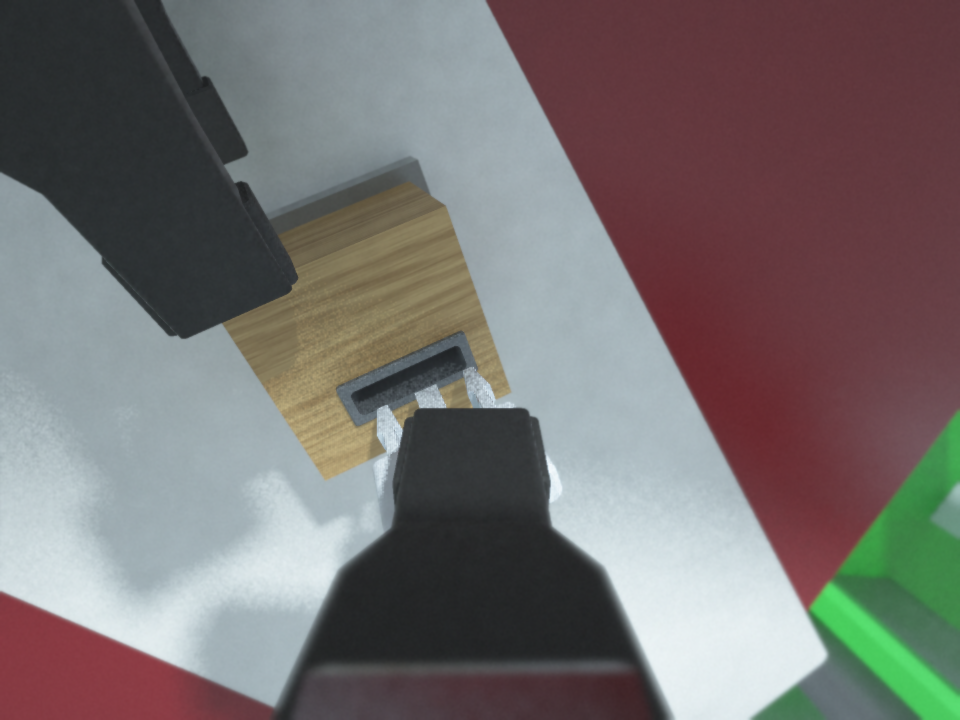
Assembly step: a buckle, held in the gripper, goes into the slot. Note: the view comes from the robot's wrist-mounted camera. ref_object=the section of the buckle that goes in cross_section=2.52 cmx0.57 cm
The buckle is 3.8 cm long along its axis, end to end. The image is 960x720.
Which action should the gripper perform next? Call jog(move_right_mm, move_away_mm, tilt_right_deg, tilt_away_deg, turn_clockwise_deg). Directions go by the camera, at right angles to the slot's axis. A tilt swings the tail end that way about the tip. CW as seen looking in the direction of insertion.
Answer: jog(-2.3, -3.9, 2, -1, 1)
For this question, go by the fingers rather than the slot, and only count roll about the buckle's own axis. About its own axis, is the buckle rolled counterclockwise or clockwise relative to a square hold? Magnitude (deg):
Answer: Counterclockwise, 19 degrees
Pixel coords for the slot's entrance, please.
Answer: (410, 380)
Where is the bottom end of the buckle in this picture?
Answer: (429, 397)
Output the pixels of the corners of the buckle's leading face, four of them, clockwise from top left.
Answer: (376, 409), (472, 366), (480, 386), (386, 428)
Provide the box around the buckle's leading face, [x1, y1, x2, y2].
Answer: [376, 366, 480, 428]
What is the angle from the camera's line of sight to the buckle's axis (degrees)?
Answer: 33 degrees
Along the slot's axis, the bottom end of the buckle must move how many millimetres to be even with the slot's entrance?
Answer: 3.6 mm
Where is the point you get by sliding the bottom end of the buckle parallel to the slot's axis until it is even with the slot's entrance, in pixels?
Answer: (425, 389)
